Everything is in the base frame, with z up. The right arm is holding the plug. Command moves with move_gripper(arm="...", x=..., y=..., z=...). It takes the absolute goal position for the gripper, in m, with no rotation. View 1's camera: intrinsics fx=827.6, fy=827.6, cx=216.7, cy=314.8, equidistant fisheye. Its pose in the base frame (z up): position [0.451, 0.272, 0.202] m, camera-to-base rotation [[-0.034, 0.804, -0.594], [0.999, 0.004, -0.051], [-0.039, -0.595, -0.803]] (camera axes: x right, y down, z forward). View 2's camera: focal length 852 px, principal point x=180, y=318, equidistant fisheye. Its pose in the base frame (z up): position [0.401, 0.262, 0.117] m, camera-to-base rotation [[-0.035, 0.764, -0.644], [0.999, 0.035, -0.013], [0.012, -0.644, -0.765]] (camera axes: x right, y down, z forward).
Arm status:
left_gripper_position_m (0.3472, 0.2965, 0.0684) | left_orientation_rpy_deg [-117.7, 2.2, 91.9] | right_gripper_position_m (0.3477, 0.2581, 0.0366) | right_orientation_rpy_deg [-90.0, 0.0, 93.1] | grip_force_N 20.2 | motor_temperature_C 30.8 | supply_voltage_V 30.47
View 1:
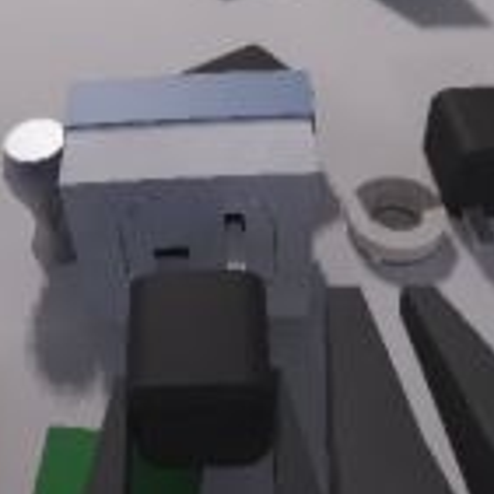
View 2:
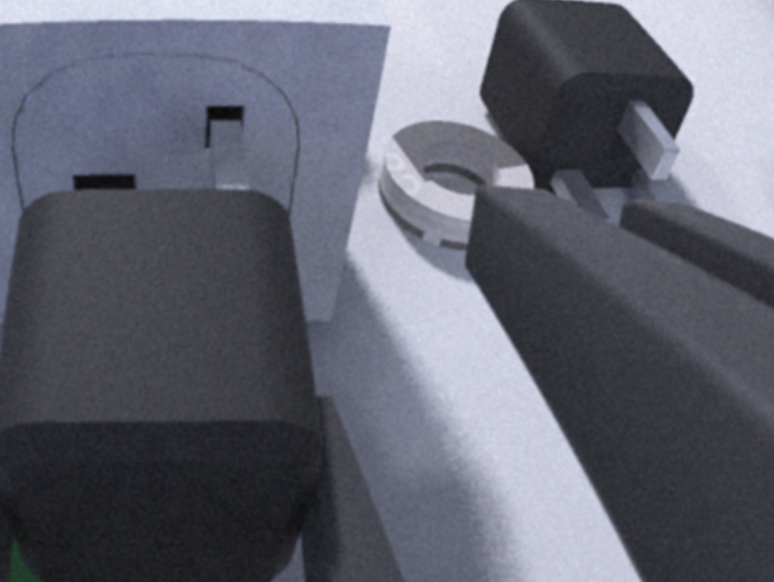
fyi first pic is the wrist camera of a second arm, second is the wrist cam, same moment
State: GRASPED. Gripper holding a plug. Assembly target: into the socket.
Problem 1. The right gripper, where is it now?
(0.3477, 0.2581, 0.0366)
